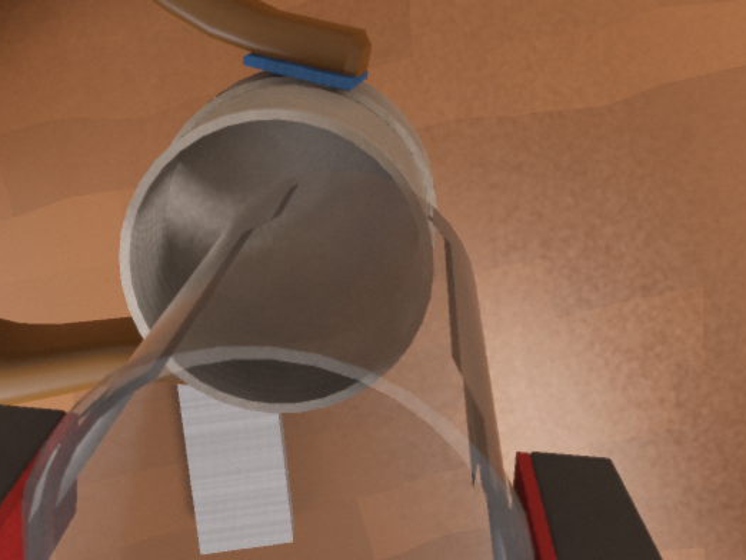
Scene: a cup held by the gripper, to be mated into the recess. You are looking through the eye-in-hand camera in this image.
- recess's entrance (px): (275, 264)
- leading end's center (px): (342, 296)
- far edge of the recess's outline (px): (239, 398)
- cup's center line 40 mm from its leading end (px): (291, 497)
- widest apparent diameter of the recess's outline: 295 px
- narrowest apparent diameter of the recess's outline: 281 px
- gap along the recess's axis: 4.6 mm
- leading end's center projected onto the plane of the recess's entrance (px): (344, 283)
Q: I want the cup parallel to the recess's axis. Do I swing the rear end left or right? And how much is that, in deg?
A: right, 1.9°
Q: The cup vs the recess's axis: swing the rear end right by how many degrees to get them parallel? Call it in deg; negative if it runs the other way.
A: 1.9
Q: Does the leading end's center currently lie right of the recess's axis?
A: yes
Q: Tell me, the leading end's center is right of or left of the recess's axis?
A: right
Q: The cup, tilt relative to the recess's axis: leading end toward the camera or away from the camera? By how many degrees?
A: toward, 5.8°
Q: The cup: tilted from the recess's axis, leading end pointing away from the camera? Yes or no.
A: no
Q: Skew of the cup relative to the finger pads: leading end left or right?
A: right
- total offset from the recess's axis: 11.0 mm
